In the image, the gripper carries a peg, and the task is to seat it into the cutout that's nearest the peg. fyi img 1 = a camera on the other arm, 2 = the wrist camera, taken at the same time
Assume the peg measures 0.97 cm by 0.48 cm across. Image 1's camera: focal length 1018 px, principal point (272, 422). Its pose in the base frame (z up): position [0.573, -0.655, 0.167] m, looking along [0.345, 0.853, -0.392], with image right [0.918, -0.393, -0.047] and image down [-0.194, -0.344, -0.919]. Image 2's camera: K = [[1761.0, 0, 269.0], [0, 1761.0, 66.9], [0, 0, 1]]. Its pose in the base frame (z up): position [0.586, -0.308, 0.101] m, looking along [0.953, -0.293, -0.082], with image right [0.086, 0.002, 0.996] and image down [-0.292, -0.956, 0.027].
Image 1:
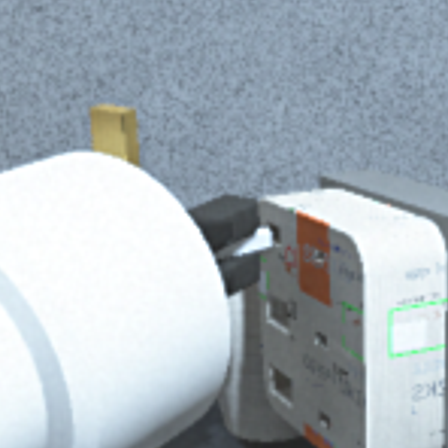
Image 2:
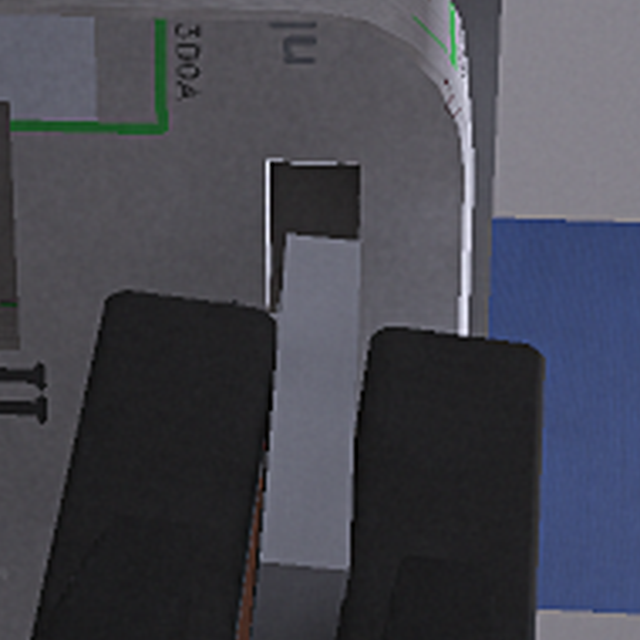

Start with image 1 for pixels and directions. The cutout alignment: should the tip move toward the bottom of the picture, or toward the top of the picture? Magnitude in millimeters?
0.3 mm down

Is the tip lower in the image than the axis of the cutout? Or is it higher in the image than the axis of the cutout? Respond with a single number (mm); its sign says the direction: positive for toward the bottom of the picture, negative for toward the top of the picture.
-0.3

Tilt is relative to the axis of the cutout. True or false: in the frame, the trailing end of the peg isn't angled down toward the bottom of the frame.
False

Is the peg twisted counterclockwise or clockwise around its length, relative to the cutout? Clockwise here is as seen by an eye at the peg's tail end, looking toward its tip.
Clockwise

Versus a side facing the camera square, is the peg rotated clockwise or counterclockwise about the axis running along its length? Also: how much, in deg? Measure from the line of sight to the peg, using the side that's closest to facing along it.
Unclear from this view: probably between 41° clockwise and 5° counterclockwise. I'd look again from closer, or from another side.

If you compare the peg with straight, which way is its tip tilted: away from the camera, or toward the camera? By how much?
Away from the camera, 21 degrees

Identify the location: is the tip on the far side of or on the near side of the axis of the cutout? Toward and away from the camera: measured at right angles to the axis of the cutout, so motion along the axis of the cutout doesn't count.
Near side

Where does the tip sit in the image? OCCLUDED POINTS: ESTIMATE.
(259, 235)

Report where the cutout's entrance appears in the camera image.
(273, 234)

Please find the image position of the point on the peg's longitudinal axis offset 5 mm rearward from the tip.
(248, 238)

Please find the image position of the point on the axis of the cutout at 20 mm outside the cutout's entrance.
(215, 242)

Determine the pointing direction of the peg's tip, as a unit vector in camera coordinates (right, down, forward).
[0.71, -0.29, 0.64]

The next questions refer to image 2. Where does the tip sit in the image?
(316, 290)

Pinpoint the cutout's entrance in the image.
(312, 239)

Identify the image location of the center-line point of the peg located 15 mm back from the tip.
(305, 473)

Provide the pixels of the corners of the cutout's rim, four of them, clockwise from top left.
(268, 162), (358, 165), (355, 314), (268, 310)

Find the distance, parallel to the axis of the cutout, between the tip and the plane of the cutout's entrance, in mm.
5.4 mm

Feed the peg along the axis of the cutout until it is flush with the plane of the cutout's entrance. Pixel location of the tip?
(321, 258)

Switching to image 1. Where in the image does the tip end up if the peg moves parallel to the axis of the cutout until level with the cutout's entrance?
(275, 233)

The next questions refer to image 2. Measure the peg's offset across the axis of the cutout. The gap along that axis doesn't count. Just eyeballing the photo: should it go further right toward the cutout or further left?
It should go further left.

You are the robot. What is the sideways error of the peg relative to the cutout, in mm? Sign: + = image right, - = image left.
+0.8 mm
